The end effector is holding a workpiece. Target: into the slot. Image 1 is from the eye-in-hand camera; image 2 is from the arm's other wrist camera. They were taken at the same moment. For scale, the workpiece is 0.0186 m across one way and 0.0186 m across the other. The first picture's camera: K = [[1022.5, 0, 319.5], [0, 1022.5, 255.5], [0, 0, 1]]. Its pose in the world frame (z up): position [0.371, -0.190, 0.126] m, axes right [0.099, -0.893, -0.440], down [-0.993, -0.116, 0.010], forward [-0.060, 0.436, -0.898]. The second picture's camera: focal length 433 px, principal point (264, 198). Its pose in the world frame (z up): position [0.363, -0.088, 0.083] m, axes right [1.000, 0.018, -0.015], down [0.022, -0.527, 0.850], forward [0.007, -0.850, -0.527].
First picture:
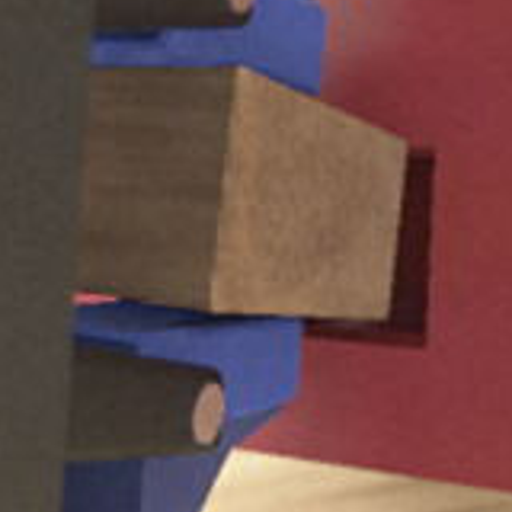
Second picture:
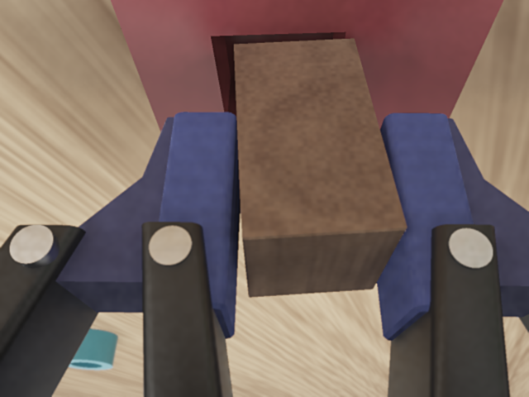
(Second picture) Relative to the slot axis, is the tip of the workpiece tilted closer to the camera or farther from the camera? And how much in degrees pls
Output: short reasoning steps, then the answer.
Tip at (291, 86)
30 mm back along its center line: (313, 242)
If it were straight, that would be at (295, 244)
The difference has a component of 1.7 px closer to the camera
At about 3.26 px/mm, that's 1.7 / 3.26 = 0.5 mm
Its tail end leans asin(0.5 / 30) = 1° that way, so its tip points farther from the camera
So: farther, 1 degree

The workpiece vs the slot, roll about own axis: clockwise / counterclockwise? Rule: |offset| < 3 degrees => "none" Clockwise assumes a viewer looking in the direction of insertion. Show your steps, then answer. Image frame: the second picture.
Across its tip, its midline runs from (237, 89) to (345, 83)
Matched to the slot, that would run from (237, 90) to (345, 82)
So it's rolled about 2° clockwise
So: none

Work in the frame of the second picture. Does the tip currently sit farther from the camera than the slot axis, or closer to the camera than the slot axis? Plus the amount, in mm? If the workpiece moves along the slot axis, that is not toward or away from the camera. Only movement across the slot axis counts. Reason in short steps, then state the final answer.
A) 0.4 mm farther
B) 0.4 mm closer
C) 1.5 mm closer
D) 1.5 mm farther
The second picture: tip at (291, 86), slot at (278, 84)
The first picture: tip at (318, 223), slot at (339, 244)
Let g be the gap along the axis, d the offset away from the second picture's camera, and s the offset to the right in the second picture
s ≈ 2.2 mm
In the second picture it looks 0.3 mm out along the axis: 0.69 g + 0.73 d - 0.01 s = 0.3
In the first picture it looks 2.2 mm out along the axis: 0.42 g - 0.91 d - 0.04 s = 2.2
Solving: g = 2.1 mm, d = -1.5 mm
So: C

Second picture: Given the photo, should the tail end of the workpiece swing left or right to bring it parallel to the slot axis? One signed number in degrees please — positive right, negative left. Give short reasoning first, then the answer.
Tip at (291, 86)
30 mm back along its center line: (313, 242)
If it were straight, that would be at (295, 244)
The difference has a component of 18.2 px right
At about 7.44 px/mm, that's 18.2 / 7.44 = 2.4 mm
Its tail end leans asin(2.4 / 30) = 5° that way, so its tip points left
So: -5

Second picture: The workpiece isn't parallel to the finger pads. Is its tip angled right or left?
left
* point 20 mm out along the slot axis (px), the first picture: (247, 244)
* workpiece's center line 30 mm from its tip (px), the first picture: (154, 187)
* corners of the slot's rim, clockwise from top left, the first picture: (258, 146), (435, 147), (426, 349), (251, 332)
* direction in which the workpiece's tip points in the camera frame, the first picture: [0.45, 0.07, 0.89]
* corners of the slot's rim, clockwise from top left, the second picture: (210, 36), (345, 31), (333, 123), (226, 126)
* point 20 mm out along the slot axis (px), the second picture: (279, 177)
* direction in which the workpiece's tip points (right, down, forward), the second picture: [-0.07, -0.84, 0.54]
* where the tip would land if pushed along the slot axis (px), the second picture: (291, 77)
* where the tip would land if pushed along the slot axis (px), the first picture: (327, 223)
